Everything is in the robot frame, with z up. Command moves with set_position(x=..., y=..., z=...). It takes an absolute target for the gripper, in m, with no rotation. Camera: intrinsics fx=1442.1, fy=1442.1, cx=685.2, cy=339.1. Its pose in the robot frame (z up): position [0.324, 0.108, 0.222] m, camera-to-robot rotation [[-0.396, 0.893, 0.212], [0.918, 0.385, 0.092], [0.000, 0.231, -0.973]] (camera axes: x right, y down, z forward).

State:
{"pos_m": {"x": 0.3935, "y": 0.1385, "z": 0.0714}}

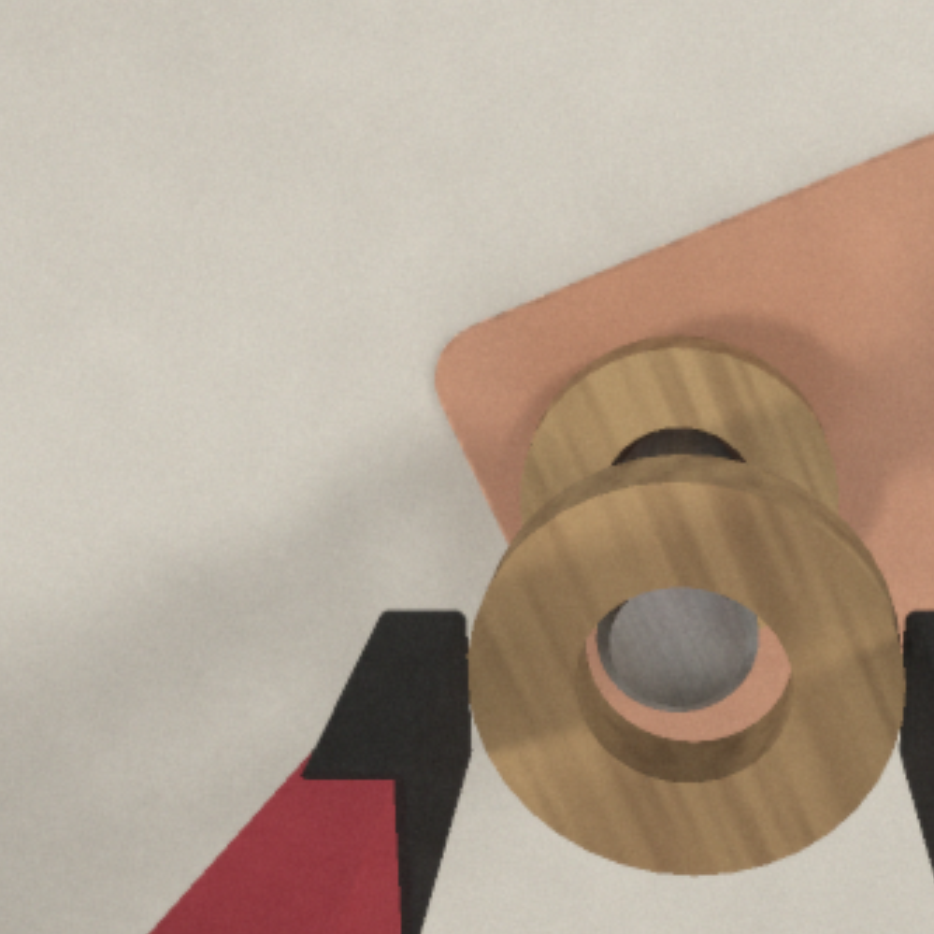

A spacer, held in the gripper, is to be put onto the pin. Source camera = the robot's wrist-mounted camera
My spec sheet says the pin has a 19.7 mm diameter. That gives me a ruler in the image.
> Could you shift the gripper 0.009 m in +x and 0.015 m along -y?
set_position(x=0.4025, y=0.1235, z=0.0714)
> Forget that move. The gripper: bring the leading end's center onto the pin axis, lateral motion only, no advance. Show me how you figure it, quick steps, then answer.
Now at {"x": 0.3935, "y": 0.1385, "z": 0.0714}
Move by {"x": 0.0016, "y": -0.0008, "z": 0.0000}
x: 0.3935 + 0.0016 = 0.3951
y: 0.1385 - 0.0008 = 0.1377
z: 0.0714 + 0.0000 = 0.0714
So: set_position(x=0.3951, y=0.1377, z=0.0714)
